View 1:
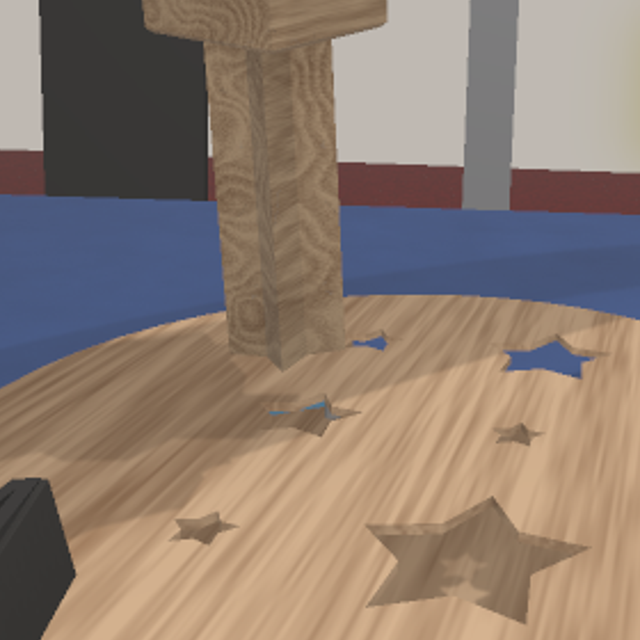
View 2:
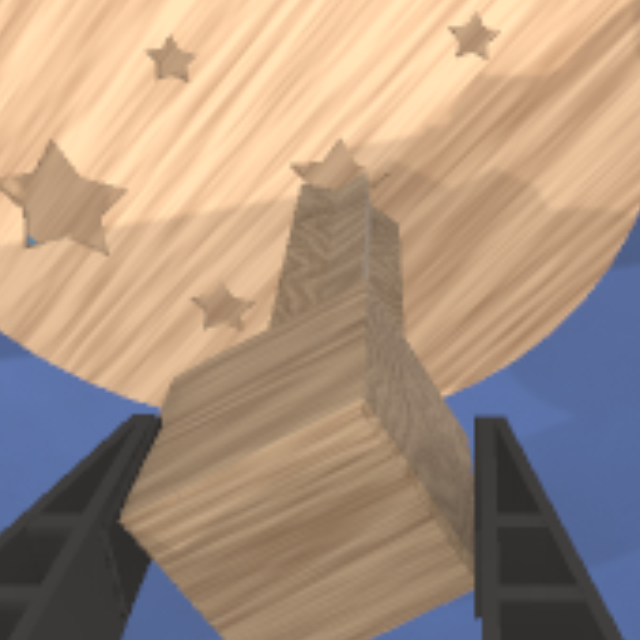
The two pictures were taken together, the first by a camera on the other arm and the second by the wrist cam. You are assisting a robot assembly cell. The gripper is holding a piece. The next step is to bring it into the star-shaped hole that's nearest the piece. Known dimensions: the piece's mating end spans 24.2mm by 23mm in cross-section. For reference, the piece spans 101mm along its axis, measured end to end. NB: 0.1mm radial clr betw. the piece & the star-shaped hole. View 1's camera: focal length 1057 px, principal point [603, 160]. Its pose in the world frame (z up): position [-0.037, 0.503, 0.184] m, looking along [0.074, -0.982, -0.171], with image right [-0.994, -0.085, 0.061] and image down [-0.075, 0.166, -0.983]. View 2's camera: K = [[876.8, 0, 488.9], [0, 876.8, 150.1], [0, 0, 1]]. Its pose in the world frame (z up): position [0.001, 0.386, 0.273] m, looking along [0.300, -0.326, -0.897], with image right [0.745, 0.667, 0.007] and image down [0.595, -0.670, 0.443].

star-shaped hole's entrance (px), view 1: [304, 414]
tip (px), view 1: [290, 342]
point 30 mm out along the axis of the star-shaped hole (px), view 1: [306, 286]
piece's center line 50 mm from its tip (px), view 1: [276, 125]
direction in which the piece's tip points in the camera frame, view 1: [-0.04, 0.95, 0.32]
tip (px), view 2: [343, 218]
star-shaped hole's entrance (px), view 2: [338, 183]
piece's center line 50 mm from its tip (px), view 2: [332, 335]
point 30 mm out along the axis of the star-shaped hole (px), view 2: [318, 249]
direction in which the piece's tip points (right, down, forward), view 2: [-0.12, -0.34, 0.93]
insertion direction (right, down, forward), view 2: [-0.01, -0.44, 0.90]
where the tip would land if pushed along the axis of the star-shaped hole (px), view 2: [353, 181]
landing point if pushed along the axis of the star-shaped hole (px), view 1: [289, 418]
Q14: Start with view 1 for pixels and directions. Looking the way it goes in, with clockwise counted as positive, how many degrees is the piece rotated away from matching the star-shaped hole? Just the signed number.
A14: +22
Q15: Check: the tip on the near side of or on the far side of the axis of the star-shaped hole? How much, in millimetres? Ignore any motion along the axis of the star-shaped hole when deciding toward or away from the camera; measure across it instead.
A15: near side, 2 mm
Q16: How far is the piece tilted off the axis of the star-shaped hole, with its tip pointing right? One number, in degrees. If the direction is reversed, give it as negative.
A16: +4
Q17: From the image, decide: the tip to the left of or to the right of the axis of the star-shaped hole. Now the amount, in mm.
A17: left, 3 mm
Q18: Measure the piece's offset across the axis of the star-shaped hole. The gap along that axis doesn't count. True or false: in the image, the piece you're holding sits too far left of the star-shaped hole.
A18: True
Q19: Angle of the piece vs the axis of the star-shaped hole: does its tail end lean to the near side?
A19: yes
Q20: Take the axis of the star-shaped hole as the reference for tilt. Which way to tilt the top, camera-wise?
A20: Away from the camera.
